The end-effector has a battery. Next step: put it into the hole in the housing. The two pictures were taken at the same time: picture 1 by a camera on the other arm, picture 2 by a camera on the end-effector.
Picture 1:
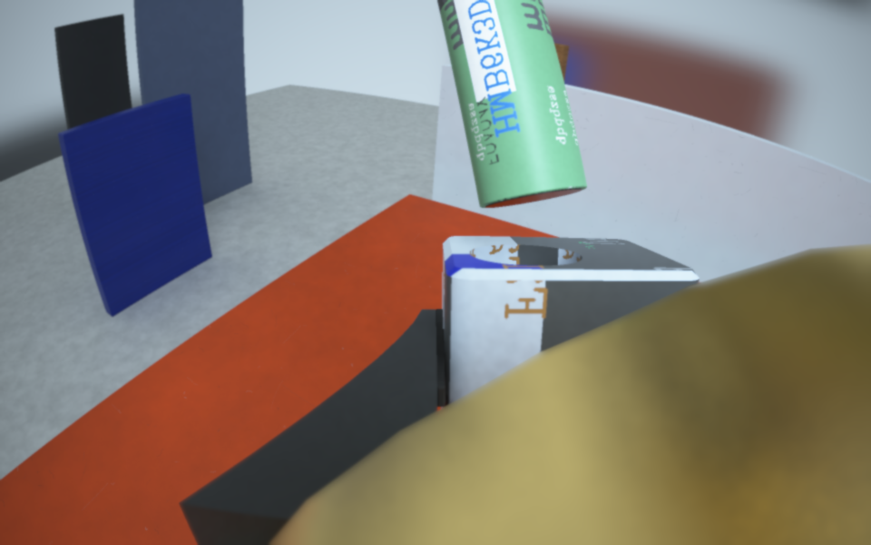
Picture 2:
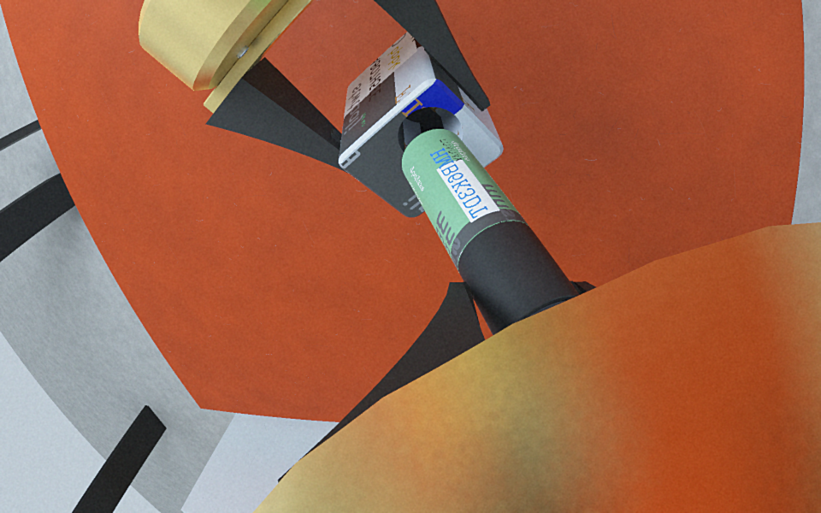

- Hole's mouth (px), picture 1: [525, 254]
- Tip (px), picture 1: [533, 198]
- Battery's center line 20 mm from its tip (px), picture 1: [513, 99]
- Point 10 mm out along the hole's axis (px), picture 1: [527, 201]
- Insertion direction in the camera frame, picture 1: [-0.01, 0.98, 0.22]
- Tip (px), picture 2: [433, 157]
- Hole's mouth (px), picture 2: [430, 135]
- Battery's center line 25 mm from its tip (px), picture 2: [464, 204]
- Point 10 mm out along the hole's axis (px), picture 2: [433, 151]
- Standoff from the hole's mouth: 10.4 mm
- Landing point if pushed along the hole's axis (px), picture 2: [429, 140]
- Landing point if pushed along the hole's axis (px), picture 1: [531, 252]
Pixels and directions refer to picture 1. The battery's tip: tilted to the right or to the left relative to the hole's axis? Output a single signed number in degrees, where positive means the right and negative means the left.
13
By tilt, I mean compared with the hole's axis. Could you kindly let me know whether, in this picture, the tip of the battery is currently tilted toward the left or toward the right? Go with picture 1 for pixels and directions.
The tip is tilted toward the right.
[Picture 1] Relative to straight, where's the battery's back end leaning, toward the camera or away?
It's leaning away from the camera.
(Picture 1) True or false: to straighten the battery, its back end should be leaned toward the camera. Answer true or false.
true
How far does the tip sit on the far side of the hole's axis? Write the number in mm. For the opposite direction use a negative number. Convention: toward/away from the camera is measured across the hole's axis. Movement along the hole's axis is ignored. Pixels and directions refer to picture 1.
1.6
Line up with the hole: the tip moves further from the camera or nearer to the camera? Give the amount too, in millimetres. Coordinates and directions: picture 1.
1.6 mm nearer
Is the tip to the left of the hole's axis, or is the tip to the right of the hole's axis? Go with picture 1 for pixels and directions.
Right
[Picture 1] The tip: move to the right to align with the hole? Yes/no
No
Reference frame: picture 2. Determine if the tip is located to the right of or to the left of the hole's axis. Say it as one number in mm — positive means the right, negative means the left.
-0.5
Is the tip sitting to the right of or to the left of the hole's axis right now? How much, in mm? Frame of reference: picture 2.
0.5 mm left
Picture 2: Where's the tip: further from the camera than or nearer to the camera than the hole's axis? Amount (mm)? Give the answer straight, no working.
1.9 mm further
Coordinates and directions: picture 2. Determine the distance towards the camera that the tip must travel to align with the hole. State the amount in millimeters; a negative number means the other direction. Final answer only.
1.9
